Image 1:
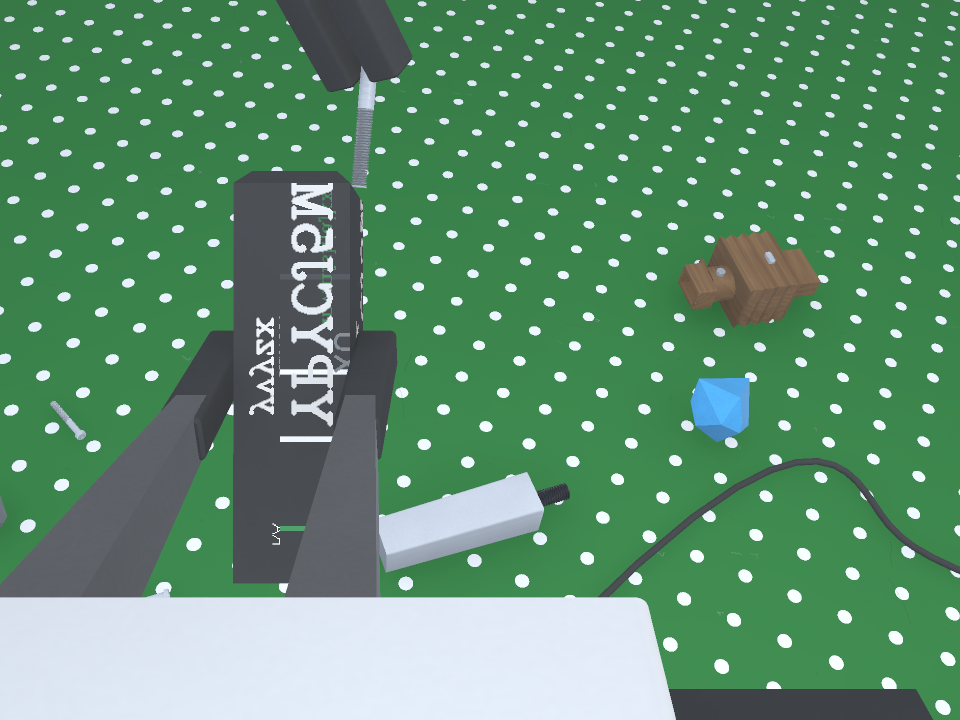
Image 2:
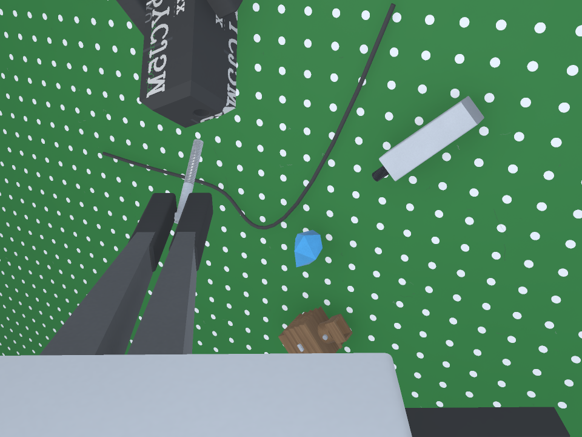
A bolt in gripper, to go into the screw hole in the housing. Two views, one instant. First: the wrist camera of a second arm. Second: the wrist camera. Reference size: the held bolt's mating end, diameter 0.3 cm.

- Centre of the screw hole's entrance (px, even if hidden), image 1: (288, 182)
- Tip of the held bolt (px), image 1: (358, 187)
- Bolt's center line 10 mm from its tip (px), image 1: (363, 131)
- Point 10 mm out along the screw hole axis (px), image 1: (288, 123)
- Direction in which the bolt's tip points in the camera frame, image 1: [-0.11, 0.99, 0.13]
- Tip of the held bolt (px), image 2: (198, 141)
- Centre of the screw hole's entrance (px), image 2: (201, 113)
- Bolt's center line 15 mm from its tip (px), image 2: (187, 188)
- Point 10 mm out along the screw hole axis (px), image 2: (200, 147)
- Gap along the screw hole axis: 1.3 mm
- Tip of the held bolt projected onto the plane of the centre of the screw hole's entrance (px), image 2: (198, 137)
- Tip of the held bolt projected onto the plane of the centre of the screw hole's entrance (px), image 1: (358, 194)
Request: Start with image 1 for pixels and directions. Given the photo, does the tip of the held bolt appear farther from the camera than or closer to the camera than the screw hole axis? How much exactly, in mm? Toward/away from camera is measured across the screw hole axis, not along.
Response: 8.8 mm farther
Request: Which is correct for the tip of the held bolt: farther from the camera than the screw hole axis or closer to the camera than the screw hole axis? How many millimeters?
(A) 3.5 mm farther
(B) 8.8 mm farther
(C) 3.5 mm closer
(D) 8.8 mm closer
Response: B
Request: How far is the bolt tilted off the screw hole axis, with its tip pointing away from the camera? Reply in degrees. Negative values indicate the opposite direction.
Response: 9
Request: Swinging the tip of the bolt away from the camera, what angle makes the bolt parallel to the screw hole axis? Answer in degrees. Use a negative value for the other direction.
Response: -9
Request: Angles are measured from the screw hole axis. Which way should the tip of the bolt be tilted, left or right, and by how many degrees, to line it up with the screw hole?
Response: Right, 5 degrees
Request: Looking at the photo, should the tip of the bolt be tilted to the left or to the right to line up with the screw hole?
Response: To the right.
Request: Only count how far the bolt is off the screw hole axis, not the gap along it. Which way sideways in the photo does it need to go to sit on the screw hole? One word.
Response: left
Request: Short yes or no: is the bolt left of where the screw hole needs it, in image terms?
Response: No
